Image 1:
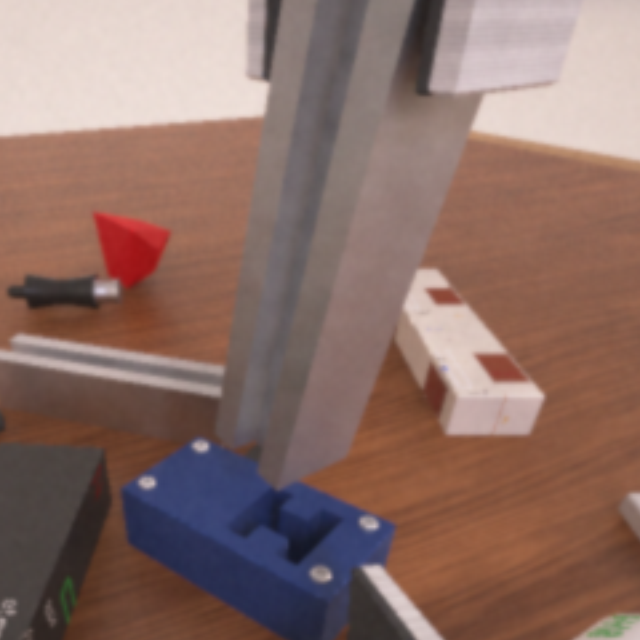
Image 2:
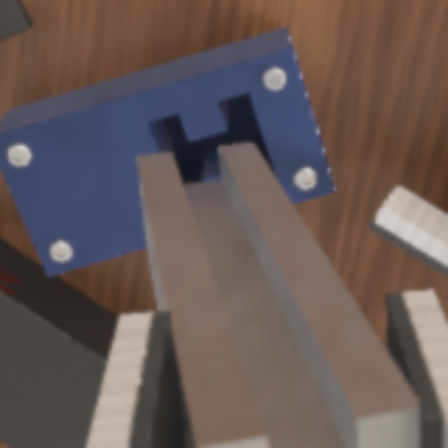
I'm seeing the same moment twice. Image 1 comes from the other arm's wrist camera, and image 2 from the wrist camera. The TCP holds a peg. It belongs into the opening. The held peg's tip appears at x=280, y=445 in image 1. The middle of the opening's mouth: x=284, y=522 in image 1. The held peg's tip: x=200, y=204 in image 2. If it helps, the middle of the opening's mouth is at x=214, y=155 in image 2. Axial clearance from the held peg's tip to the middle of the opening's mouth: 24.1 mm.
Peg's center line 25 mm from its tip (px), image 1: x=305, y=352
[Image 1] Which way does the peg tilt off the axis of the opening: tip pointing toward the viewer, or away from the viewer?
Away
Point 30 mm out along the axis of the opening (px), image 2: x=210, y=206
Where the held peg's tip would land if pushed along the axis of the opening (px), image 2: x=205, y=163
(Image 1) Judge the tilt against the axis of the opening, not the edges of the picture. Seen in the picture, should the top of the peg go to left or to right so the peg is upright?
left
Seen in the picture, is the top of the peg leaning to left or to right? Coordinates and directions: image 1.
right
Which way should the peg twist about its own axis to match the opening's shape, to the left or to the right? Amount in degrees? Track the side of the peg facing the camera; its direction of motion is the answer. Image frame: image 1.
Right, 13°
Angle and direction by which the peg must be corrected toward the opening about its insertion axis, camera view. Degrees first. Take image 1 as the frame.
13° counterclockwise
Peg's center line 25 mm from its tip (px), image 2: x=218, y=251
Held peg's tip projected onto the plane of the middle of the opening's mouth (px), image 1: x=273, y=521
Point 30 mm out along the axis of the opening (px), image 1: x=294, y=425
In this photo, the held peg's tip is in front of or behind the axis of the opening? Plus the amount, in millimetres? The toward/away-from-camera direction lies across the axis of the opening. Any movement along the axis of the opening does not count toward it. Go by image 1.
Behind, 0.3 mm
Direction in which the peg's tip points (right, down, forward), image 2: [-0.25, -0.32, 0.91]
